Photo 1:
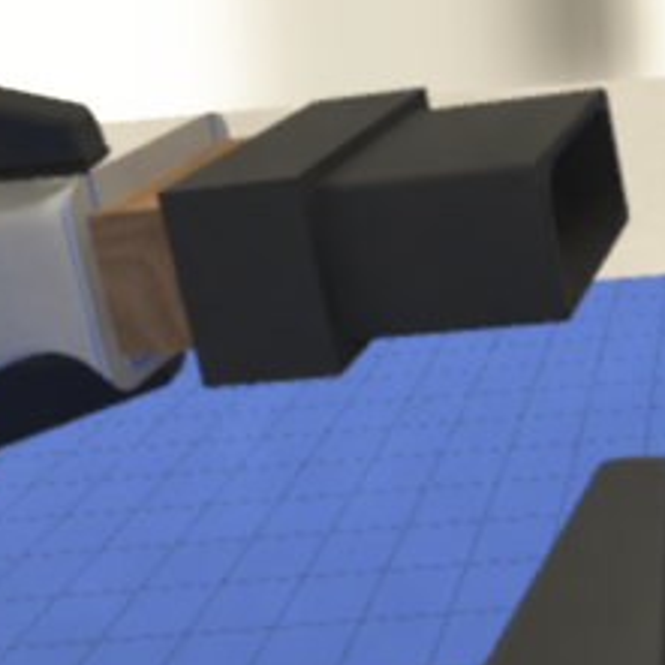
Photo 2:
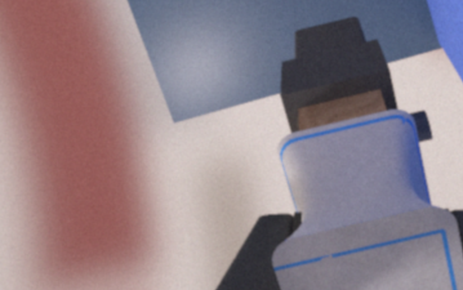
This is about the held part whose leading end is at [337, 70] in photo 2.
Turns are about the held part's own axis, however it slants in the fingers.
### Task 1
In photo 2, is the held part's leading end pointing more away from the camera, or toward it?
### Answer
away
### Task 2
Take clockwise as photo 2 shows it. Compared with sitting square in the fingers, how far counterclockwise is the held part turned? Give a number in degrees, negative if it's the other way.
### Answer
12
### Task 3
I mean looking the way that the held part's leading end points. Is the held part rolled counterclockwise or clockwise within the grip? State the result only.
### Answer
counterclockwise
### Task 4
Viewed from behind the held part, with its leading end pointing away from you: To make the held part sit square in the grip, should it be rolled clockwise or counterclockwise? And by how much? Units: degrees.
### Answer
clockwise, 12°
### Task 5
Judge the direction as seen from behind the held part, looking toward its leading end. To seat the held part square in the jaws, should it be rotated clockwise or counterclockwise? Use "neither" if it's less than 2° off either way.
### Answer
clockwise
